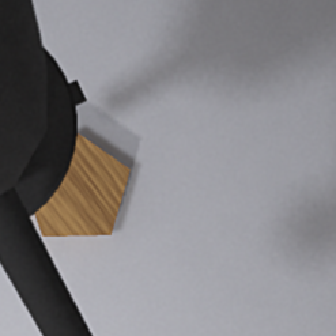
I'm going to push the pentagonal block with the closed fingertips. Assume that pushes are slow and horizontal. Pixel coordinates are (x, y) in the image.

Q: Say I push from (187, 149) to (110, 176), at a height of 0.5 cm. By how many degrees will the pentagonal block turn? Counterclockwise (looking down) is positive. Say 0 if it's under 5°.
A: 0
